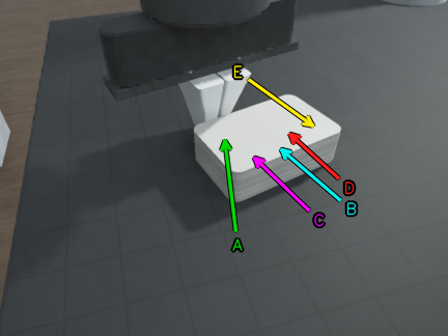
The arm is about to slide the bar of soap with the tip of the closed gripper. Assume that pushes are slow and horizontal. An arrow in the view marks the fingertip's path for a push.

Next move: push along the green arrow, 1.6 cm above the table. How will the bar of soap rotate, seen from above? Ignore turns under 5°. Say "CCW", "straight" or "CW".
CW
